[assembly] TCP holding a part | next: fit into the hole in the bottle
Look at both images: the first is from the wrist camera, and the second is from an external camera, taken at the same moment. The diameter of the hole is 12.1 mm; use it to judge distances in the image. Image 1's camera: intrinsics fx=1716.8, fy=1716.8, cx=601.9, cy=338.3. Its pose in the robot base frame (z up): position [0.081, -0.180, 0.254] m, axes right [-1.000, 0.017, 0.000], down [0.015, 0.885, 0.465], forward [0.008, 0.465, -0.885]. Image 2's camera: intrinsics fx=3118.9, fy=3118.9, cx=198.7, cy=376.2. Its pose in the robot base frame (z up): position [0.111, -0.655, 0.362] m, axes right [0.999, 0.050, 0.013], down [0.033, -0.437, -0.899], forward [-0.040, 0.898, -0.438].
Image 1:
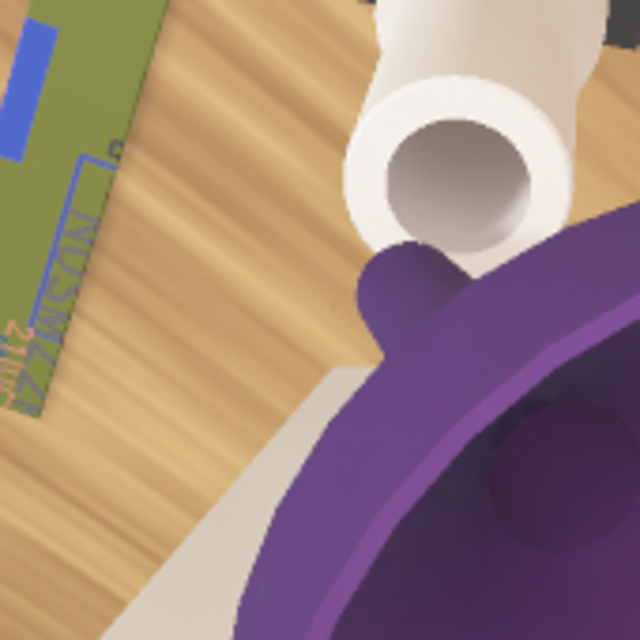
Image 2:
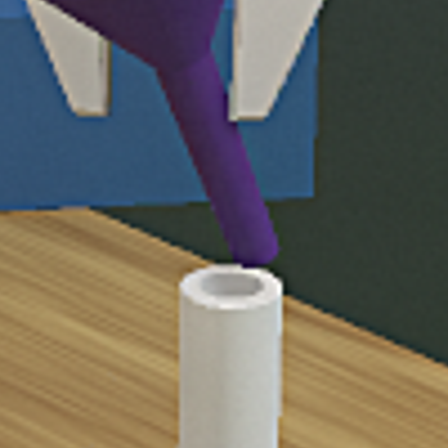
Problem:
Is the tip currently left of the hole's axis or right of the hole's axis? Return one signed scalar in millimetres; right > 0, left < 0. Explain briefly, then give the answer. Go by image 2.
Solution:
Tip at (256, 253), hole at (231, 285)
Gap along the axis ≈ 2.9 mm
Pushed straight in, it lands at (256, 268)
Its miss has a component of 24.6 px right
Scale that way ≈ 5.33 px/mm
Offset = 24.6 / 5.33 = 4.6 mm
Final answer: 4.6
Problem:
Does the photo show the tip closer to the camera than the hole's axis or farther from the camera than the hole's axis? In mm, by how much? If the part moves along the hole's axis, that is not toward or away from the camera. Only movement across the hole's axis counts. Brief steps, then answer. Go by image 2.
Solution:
Image 2: tip at (256, 253), hole at (231, 285)
Image 1: tip at (408, 293), hole at (458, 187)
Let g be the gap along the axis, d the offset away from image 2's camera, and s the offset to the right in image 2
s ≈ 4.6 mm
In image 2 it looks 6.0 mm out along the axis: 0.91 g + 0.41 d = 6.0
In image 1 it looks 9.4 mm out along the axis: 0.39 g + 0.89 d + 0.24 s = 9.4
Solving: g = 3.0 mm, d = 8.0 mm
Final answer: farther, 8.0 mm
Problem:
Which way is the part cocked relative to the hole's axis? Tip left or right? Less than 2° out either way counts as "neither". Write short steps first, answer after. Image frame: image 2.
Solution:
Tip at (256, 253)
50 mm back along its center line: (173, 33)
If it were straight, that would be at (262, 1)
The difference has a component of 88.0 px left
At about 5.55 px/mm, that's 88.0 / 5.55 = 15.9 mm
Its rear end leans asin(15.9 / 50) = 19° that way, so its tip points right
Final answer: right
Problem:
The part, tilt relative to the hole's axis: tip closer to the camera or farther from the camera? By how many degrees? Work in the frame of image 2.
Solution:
farther, 11°
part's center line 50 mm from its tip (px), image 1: (589, 504)
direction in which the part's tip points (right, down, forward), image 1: [-0.31, -0.26, 0.91]
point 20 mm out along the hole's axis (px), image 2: (233, 186)
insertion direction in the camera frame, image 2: [-0.01, 0.90, 0.44]
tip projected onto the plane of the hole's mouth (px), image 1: (412, 277)
